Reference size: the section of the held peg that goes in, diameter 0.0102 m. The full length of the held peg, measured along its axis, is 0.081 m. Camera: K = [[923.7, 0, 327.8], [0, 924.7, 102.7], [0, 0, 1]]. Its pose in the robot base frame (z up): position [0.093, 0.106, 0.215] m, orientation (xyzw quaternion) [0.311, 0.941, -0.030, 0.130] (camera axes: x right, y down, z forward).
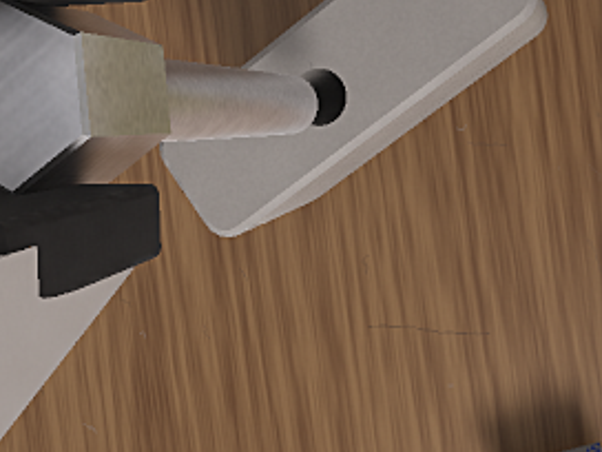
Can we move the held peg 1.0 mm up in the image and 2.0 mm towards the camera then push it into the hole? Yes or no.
No. Swing the held peg's rear end 2 degrees down in the image, pivoting on its leading end. Then make that move, and push it straight in.

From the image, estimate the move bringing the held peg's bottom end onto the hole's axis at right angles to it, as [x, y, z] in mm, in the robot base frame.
[-2.2, 0.3, 0.0]

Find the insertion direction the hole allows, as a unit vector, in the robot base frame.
[0.00, 0.00, -1.00]

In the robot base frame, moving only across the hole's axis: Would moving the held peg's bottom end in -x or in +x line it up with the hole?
-x

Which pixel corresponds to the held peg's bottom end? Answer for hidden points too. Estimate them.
[290, 104]

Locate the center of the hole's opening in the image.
[318, 97]

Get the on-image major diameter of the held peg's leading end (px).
50 px

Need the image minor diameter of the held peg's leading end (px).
47 px

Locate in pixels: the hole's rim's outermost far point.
[291, 99]

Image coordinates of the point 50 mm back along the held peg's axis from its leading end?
[159, 100]

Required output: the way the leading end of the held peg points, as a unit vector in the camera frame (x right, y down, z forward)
[0.28, 0.01, 0.96]

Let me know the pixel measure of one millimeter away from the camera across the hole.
5.2

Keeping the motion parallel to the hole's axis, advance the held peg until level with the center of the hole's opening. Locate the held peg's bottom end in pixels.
[308, 103]
